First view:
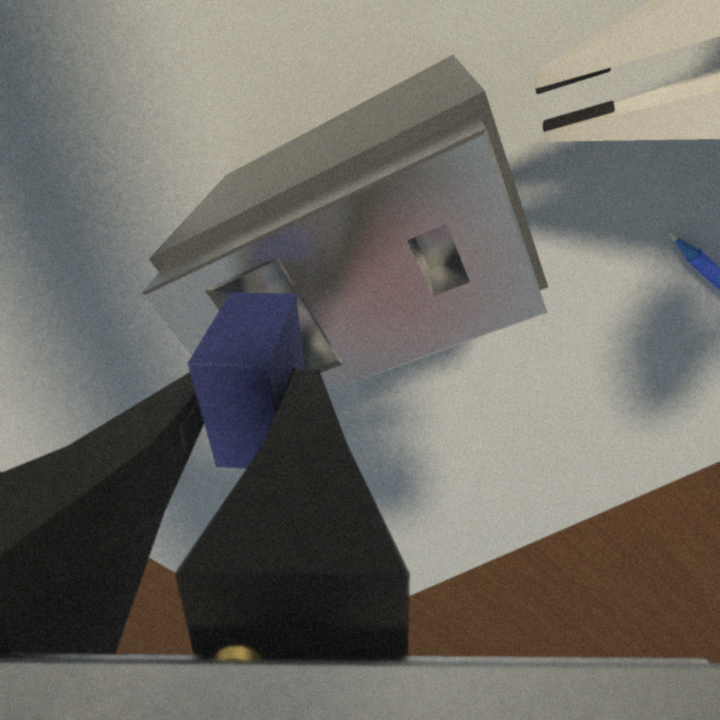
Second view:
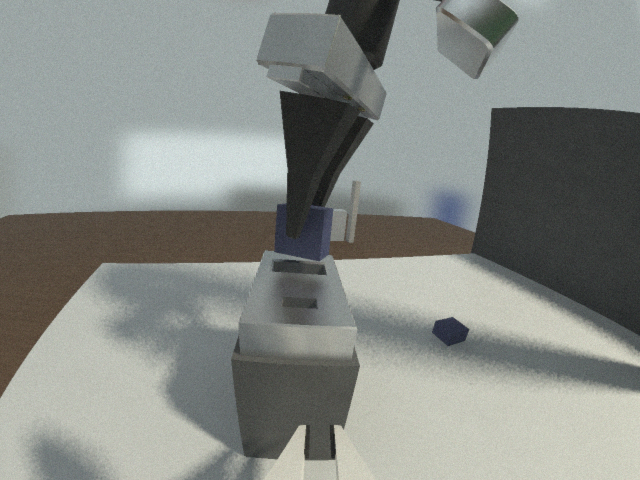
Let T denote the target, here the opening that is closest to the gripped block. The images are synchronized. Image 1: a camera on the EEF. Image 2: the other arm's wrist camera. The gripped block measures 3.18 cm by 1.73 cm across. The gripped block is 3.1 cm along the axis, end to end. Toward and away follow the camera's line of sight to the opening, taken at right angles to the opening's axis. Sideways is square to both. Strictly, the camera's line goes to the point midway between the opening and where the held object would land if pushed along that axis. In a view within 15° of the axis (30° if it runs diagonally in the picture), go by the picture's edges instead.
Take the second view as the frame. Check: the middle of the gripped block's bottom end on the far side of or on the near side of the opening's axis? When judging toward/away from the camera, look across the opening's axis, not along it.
Near side
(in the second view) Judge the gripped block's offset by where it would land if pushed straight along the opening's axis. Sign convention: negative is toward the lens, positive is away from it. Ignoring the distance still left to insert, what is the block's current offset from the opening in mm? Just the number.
-1
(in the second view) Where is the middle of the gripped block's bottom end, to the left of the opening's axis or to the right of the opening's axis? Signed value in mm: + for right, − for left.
1
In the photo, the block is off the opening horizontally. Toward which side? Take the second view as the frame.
The right side
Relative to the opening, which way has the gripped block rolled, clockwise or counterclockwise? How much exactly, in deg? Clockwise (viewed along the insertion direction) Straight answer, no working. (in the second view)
24.5° clockwise
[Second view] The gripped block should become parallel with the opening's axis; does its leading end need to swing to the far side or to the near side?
Far side
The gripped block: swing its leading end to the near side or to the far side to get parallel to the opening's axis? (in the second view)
Far side
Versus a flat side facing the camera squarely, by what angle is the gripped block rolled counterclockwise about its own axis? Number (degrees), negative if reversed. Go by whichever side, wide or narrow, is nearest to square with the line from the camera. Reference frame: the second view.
-22.7
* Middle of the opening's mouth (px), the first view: (276, 328)
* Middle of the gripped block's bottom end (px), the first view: (271, 343)
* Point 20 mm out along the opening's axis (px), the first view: (262, 369)
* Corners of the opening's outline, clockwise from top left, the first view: (211, 292), (275, 262), (337, 362), (277, 384)
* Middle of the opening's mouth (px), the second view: (299, 266)
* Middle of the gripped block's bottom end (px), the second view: (301, 253)
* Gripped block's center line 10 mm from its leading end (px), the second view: (302, 239)
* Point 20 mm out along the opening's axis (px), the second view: (301, 237)
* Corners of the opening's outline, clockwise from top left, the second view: (274, 259), (324, 262), (327, 274), (271, 270)
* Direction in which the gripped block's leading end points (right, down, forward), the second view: [-0.09, 0.97, 0.23]
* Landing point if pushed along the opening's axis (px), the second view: (300, 267)
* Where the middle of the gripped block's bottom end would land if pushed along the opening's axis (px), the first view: (277, 325)
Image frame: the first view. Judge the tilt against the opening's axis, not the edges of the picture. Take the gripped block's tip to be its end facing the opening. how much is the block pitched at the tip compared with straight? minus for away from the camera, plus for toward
+1.7°
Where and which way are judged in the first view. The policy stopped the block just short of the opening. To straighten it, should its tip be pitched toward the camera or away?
Its tip should be pitched away from the camera.
